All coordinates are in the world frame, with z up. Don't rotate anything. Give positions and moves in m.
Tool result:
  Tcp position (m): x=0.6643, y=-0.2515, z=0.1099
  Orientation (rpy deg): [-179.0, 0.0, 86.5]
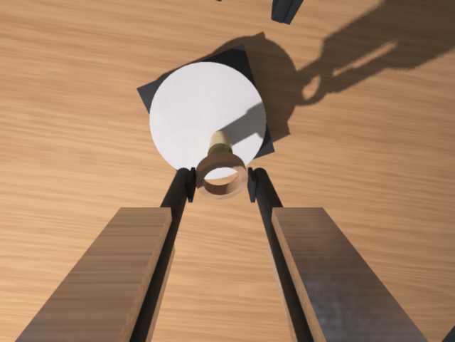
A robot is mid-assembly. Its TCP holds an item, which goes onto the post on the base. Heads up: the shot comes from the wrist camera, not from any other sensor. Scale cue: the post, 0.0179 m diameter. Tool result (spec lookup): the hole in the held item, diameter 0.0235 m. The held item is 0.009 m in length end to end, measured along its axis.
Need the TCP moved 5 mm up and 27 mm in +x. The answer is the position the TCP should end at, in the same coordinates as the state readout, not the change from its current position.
x=0.6913, y=-0.2515, z=0.1149
